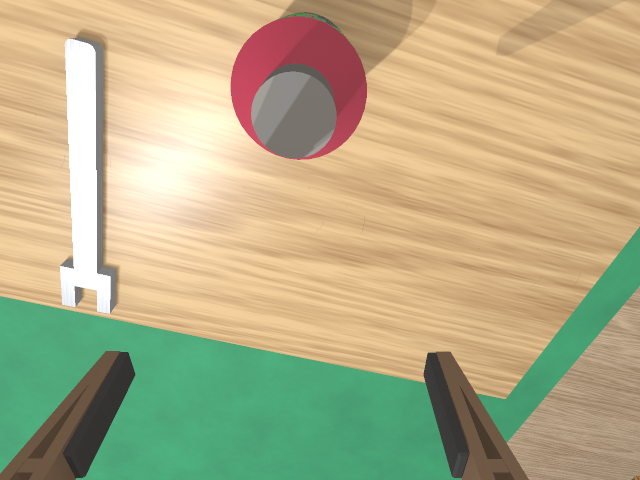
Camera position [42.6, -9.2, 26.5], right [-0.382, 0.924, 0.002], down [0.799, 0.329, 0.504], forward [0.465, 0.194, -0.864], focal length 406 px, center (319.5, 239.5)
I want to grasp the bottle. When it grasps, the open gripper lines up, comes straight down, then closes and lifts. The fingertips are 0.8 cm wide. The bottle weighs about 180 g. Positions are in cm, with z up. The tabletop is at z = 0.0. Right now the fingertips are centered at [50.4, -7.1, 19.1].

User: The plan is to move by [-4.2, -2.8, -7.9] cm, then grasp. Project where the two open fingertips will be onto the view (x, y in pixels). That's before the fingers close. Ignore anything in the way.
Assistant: [159, 99] and [365, 100]

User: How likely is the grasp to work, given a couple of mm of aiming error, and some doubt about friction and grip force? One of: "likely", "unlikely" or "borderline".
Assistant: likely
